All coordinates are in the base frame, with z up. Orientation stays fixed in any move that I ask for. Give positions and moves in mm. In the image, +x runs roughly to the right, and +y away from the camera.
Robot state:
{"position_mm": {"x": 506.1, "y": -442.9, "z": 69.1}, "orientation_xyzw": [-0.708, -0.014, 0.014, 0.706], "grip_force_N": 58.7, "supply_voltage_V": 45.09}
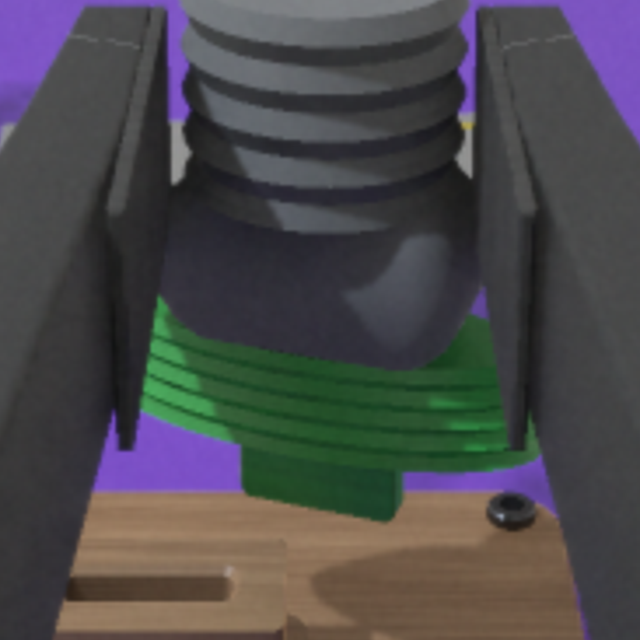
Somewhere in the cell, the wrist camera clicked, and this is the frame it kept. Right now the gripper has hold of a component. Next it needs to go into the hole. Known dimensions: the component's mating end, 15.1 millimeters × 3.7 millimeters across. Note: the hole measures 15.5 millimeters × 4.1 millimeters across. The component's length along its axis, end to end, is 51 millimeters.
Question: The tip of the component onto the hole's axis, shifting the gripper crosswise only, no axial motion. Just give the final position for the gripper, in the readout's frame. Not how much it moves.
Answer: {"x": 490.3, "y": -447.7, "z": 69.1}
